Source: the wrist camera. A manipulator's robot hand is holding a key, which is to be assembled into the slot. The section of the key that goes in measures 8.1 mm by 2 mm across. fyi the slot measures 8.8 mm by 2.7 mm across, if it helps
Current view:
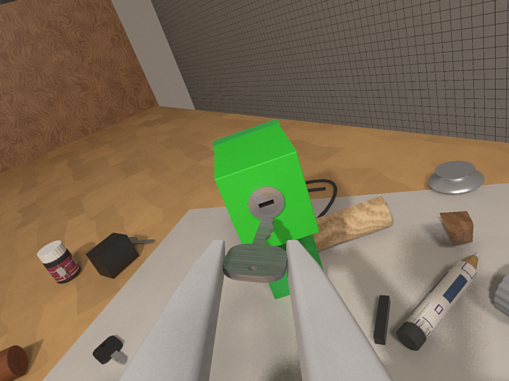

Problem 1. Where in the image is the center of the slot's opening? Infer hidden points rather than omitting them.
[266, 203]
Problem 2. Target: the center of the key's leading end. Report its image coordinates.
[269, 219]
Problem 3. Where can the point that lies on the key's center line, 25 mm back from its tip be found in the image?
[262, 239]
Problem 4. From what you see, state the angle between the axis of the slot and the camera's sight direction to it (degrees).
29
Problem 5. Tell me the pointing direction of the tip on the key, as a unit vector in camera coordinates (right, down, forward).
[0.16, -0.32, 0.93]
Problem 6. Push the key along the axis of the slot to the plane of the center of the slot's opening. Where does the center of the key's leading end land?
[267, 213]
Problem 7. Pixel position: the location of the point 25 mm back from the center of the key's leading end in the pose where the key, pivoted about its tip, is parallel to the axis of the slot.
[276, 245]
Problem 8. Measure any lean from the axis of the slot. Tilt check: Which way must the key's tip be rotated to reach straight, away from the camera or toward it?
The tip must be rotated 11° toward the camera.
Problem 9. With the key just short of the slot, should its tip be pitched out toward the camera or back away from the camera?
Out toward the camera
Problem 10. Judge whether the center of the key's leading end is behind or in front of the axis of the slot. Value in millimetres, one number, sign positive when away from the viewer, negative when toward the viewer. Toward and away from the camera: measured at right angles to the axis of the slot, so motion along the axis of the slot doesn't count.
+7
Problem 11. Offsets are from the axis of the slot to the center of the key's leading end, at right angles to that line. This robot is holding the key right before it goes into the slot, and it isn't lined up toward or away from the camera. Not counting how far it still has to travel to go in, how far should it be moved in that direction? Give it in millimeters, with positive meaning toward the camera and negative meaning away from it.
+7 mm
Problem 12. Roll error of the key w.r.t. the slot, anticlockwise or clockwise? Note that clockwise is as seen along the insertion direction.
Clockwise
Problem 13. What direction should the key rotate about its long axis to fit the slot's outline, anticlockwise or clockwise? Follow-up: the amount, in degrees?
18° anticlockwise
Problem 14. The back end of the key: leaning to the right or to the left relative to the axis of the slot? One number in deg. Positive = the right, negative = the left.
-13
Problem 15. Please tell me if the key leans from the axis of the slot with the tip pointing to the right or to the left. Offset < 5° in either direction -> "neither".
Right
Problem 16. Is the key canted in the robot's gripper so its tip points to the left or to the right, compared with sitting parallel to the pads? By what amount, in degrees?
9° right
